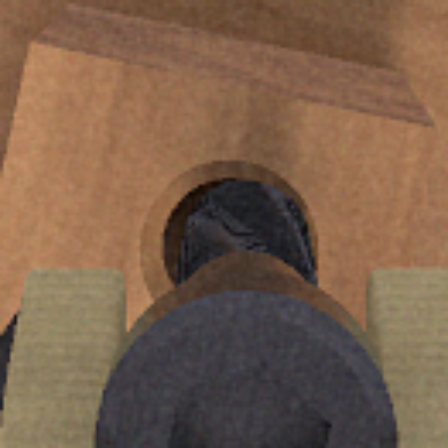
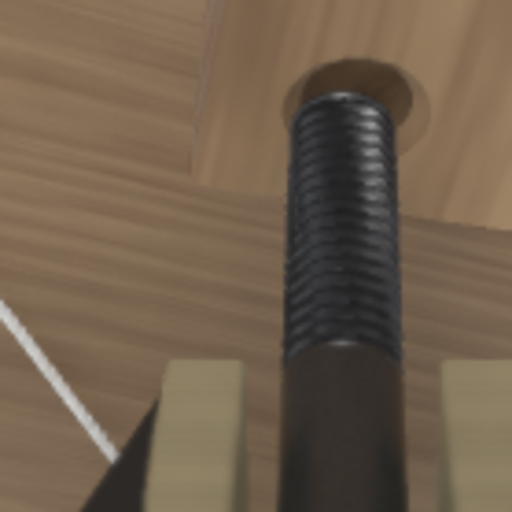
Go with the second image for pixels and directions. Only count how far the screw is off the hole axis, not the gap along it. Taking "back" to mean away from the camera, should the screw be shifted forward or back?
forward
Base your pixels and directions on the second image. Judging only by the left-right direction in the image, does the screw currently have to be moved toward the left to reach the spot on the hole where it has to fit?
No
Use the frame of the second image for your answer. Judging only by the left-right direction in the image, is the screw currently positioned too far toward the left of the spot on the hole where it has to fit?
Yes
